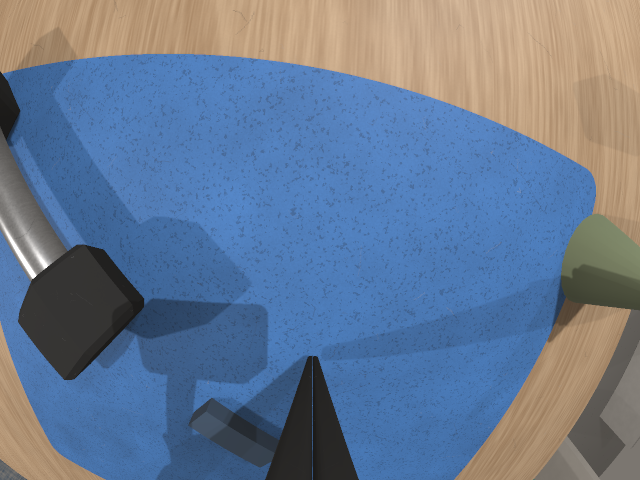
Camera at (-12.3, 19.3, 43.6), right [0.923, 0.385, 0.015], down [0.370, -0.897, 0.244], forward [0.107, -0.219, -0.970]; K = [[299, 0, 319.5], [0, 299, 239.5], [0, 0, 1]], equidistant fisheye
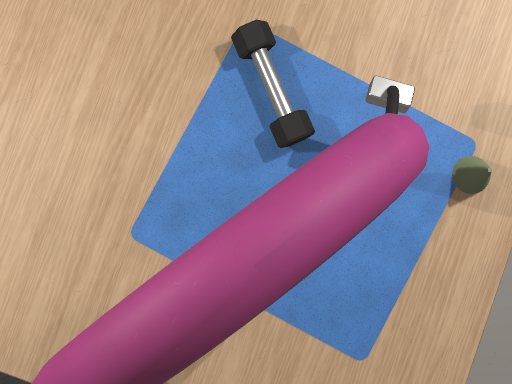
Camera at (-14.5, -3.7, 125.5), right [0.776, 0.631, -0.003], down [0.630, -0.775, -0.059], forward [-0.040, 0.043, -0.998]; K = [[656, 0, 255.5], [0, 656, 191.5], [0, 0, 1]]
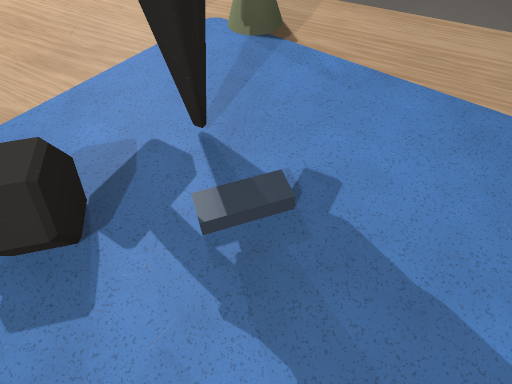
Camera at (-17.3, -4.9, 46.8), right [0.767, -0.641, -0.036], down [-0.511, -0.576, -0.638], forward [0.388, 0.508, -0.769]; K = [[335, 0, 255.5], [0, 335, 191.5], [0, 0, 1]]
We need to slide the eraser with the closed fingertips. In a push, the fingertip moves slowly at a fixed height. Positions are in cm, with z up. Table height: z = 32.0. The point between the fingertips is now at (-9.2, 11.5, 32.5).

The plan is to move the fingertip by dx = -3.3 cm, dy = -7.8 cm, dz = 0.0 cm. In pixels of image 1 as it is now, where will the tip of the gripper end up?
(210, 432)

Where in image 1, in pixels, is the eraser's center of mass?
(236, 435)

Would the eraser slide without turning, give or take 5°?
No.
